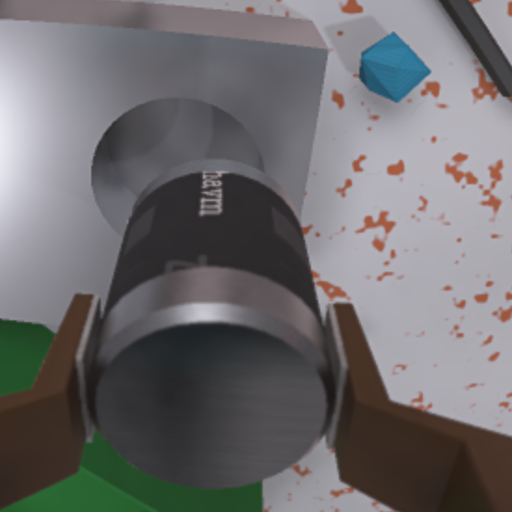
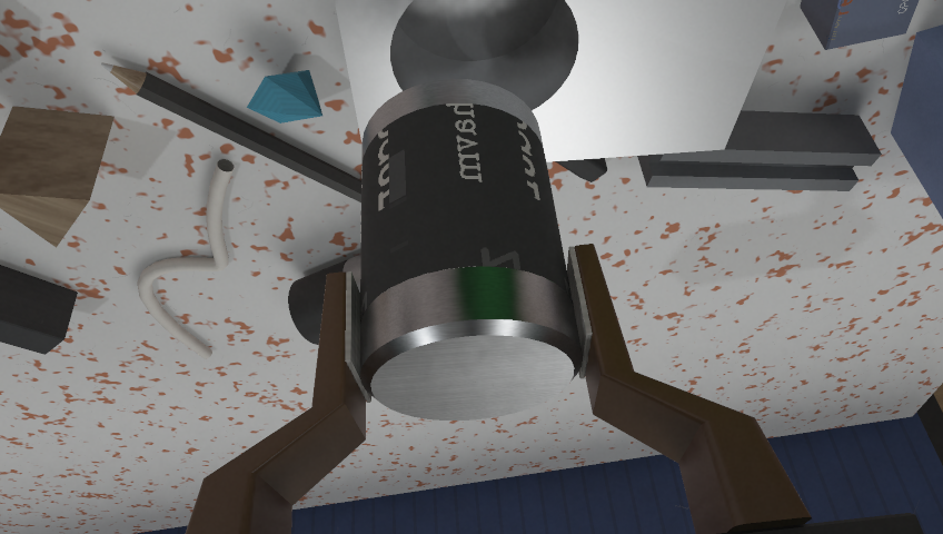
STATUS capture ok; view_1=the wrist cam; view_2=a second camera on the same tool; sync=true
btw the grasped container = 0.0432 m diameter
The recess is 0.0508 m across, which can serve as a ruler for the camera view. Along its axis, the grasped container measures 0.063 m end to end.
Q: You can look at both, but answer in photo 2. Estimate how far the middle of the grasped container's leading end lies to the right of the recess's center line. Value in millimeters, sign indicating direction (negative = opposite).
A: -11
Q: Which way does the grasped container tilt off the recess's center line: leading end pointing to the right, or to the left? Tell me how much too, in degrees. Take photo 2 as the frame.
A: Right, 0.4 deg
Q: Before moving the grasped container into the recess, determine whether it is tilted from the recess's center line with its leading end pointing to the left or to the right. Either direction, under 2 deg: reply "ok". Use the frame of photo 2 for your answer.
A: ok
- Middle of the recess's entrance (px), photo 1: (177, 181)
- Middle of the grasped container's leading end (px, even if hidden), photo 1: (214, 236)
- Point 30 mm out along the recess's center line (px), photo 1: (169, 232)
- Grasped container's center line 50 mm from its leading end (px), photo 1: (211, 365)
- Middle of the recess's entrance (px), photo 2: (484, 55)
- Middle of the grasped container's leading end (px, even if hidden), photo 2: (451, 142)
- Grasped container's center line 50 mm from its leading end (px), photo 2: (467, 322)
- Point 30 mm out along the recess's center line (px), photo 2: (497, 134)
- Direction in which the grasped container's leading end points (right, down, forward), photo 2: [-0.08, -0.83, 0.55]
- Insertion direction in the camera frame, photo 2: [-0.09, -0.82, 0.56]
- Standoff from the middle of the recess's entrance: 31 mm
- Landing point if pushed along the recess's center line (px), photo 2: (443, 59)
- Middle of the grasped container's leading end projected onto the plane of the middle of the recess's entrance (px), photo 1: (216, 183)
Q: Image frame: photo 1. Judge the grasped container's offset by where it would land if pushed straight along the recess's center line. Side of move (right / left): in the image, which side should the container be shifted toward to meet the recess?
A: Left
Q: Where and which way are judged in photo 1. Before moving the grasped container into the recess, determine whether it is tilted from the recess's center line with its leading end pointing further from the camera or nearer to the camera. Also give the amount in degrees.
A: Further, 1.1 deg
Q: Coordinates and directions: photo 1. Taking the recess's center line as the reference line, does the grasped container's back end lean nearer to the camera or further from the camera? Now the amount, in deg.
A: Nearer, 1.1 deg
